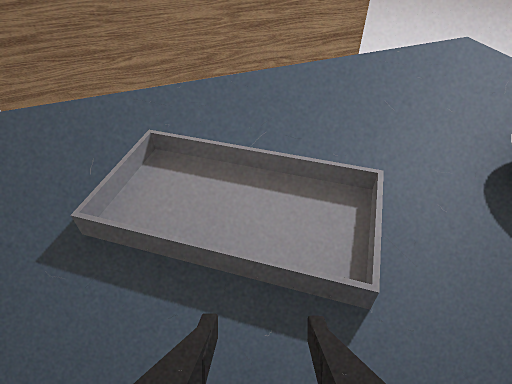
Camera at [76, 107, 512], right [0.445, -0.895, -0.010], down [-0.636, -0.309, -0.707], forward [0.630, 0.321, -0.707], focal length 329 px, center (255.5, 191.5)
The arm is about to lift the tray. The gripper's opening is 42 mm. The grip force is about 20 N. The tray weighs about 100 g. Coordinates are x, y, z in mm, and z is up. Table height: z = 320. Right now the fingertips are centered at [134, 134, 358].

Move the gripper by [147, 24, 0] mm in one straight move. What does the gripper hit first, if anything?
Nothing

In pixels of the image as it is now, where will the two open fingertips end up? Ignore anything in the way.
[289, 144] and [343, 144]

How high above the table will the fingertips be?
38 mm

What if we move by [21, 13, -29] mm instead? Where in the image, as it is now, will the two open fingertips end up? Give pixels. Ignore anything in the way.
[222, 305] and [293, 307]

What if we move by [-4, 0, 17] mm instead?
[209, 317] and [308, 319]
